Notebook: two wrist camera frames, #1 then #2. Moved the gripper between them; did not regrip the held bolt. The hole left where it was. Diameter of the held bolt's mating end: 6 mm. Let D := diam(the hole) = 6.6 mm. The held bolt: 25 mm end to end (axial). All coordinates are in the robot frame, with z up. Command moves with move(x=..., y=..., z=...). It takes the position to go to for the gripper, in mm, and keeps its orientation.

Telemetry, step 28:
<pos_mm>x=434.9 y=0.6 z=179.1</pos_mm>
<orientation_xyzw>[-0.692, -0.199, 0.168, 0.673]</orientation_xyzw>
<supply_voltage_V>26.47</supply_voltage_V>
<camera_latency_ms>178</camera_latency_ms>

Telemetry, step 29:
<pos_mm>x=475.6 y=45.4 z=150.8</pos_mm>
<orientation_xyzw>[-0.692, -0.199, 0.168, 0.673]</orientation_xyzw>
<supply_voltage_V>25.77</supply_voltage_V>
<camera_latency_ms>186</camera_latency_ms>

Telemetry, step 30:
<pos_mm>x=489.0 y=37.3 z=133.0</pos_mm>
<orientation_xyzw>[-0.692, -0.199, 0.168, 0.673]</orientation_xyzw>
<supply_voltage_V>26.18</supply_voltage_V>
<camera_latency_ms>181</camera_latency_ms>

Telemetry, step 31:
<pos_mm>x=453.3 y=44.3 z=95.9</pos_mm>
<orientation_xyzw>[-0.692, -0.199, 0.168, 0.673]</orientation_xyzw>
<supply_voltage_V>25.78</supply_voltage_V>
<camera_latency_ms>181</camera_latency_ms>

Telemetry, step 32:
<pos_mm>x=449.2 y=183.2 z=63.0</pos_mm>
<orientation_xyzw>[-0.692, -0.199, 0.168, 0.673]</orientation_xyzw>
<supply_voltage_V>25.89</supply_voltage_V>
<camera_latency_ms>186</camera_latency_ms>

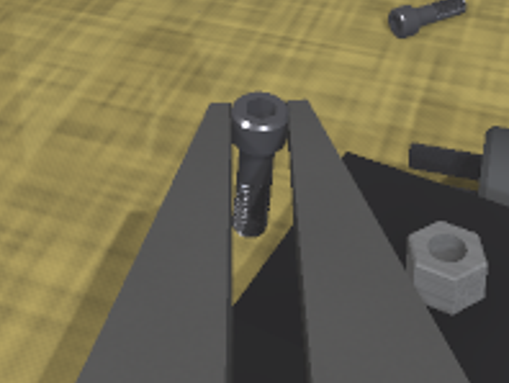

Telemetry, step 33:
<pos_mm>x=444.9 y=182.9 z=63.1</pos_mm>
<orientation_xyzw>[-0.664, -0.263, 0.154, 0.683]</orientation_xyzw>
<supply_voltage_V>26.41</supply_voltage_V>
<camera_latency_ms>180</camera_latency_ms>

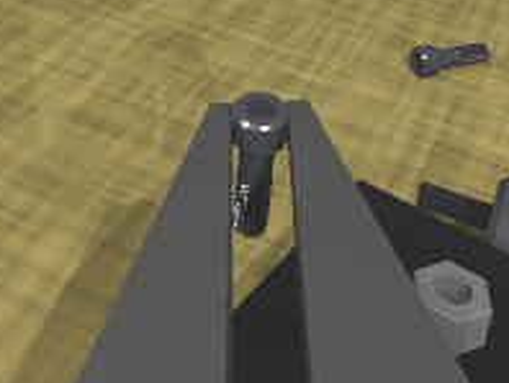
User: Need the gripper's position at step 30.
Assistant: x=489.0 y=37.3 z=133.0
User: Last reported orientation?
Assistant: [-0.664, -0.263, 0.154, 0.683]
